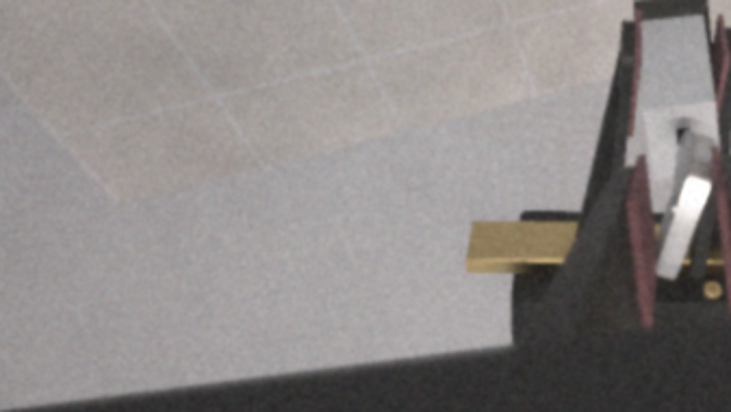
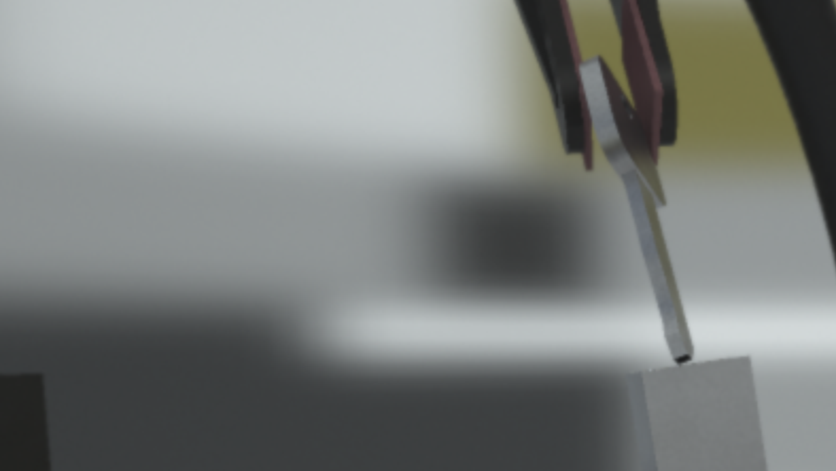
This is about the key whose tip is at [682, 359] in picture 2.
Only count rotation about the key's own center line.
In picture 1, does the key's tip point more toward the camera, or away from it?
Away

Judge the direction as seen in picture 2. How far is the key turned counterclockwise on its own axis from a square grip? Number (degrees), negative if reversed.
26

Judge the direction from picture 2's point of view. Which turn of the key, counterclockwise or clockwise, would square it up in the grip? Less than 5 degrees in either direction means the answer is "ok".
Clockwise

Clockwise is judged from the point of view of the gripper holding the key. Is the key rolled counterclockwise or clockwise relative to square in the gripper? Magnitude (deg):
Clockwise, 26 degrees
